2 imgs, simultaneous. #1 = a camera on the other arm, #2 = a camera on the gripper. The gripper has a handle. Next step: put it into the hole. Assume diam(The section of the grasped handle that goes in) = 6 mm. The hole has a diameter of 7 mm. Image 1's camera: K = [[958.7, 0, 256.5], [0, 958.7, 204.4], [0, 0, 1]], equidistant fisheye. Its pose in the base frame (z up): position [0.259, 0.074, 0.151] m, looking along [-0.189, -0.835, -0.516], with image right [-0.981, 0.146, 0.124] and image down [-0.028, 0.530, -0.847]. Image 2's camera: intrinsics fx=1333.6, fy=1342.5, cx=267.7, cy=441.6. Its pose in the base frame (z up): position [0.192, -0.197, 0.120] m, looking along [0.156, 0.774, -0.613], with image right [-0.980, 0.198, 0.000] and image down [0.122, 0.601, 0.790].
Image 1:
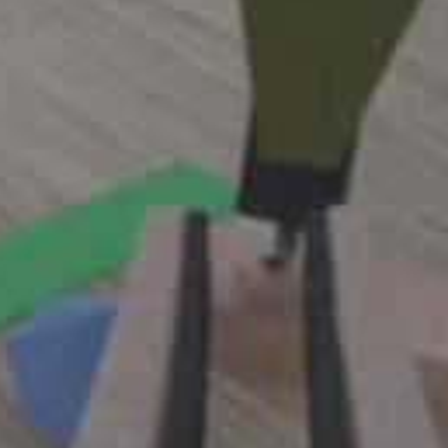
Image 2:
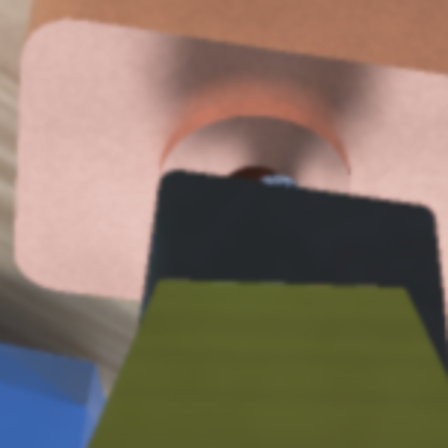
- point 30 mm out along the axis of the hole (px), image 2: (252, 435)

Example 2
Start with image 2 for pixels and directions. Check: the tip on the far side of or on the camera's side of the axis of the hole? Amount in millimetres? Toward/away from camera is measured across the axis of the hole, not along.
1.1 mm to the camera's side

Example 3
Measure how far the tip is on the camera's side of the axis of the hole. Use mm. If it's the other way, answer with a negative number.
1.1
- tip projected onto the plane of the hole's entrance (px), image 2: (276, 184)
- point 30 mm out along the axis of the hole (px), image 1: (292, 154)
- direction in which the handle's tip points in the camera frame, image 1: [-0.13, 0.89, 0.44]
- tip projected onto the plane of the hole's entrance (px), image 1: (283, 261)
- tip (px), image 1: (285, 253)
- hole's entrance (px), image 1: (275, 262)
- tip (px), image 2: (276, 199)

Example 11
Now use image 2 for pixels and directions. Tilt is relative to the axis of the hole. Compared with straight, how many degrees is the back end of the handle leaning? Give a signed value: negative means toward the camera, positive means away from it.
-5°
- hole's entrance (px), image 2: (254, 193)
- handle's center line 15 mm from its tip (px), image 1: (294, 198)

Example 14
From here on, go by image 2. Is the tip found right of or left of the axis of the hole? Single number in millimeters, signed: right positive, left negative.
2.1

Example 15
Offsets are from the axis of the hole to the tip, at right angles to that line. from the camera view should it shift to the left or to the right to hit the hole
to the left
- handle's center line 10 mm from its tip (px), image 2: (276, 267)
